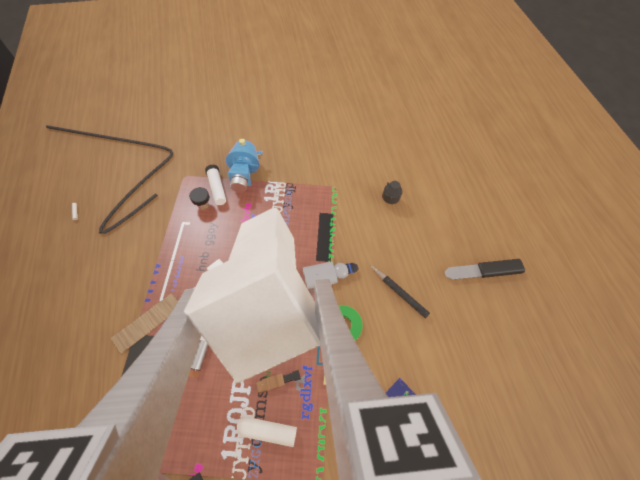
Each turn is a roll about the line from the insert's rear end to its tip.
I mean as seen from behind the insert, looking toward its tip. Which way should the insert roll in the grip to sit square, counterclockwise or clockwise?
Clockwise
